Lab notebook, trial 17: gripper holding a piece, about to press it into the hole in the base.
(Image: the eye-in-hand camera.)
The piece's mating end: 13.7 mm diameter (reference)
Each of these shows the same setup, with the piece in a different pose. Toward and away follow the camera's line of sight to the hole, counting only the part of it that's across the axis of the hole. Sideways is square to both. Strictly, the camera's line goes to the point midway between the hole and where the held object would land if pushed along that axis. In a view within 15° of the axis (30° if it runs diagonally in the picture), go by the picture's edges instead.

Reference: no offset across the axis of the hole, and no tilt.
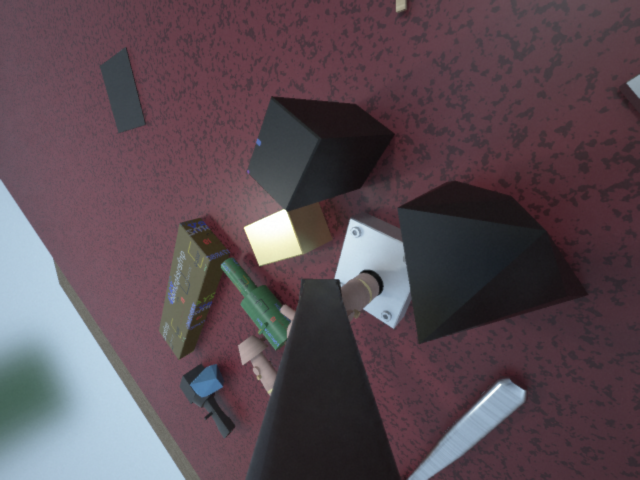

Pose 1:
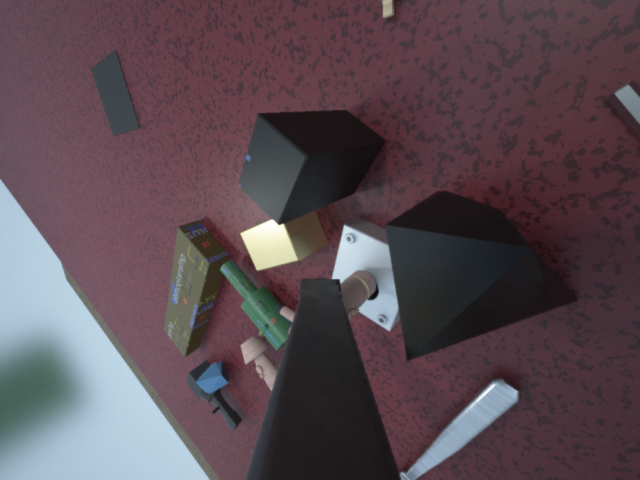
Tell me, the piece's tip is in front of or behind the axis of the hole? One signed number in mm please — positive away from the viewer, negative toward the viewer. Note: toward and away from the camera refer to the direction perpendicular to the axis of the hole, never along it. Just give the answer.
-4
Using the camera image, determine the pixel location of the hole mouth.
[365, 287]
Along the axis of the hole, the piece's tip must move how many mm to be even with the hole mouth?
3 mm
